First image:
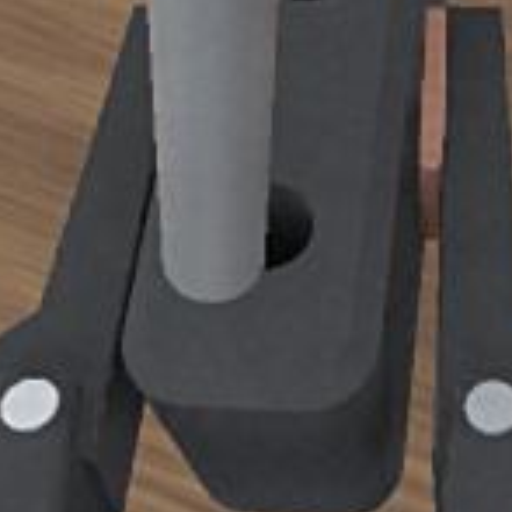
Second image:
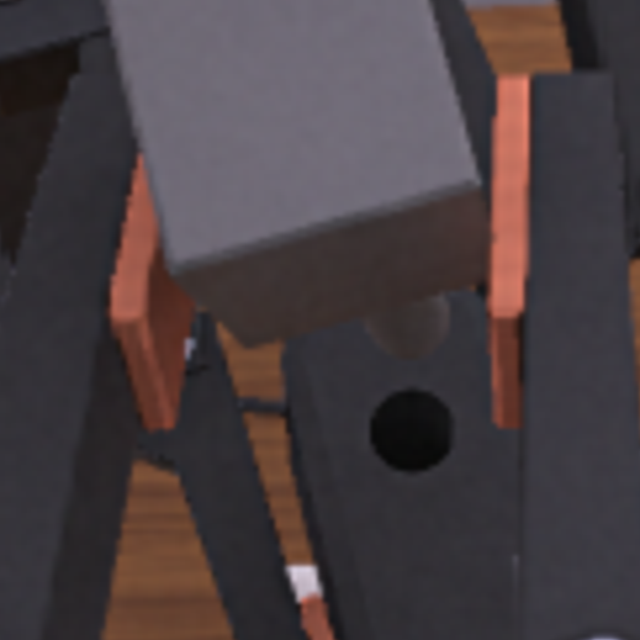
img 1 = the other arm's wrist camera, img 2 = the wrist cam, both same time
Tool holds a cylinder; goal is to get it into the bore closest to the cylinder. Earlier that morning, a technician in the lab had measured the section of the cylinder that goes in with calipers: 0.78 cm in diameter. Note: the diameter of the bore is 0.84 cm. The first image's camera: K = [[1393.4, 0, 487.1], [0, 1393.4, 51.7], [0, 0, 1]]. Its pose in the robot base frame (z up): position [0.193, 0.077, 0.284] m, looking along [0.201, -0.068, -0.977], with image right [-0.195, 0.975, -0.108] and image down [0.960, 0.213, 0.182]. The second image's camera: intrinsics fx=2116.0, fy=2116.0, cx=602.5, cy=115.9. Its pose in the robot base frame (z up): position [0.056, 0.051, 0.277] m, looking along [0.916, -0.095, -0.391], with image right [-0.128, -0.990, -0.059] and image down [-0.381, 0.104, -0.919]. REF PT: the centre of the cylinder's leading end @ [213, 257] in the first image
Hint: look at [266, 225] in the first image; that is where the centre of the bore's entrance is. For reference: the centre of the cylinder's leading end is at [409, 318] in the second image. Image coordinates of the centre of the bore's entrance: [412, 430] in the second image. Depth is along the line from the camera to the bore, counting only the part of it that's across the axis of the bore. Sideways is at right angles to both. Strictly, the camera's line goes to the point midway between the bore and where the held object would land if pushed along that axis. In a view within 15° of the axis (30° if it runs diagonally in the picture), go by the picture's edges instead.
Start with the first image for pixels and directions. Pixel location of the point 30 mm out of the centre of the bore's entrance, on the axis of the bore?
[203, 37]

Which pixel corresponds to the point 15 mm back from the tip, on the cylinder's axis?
[213, 148]

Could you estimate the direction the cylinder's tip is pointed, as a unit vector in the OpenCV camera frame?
[-0.15, 0.62, 0.77]

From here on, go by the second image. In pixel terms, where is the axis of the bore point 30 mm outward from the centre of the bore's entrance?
[422, 331]

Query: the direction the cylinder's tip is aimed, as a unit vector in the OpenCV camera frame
[0.00, 0.27, 0.96]

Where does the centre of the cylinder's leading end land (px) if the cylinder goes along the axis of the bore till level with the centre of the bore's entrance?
[406, 353]

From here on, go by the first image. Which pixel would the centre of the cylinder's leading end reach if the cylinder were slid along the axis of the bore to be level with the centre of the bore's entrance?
[235, 308]

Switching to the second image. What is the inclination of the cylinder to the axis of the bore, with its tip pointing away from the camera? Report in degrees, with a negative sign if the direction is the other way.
9

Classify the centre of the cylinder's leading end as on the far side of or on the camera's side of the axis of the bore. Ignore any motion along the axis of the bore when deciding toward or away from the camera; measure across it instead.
far side

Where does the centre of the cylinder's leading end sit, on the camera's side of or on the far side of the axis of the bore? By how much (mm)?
7.8 mm to the far side

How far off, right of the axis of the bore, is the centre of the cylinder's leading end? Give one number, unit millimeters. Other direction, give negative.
-1.3
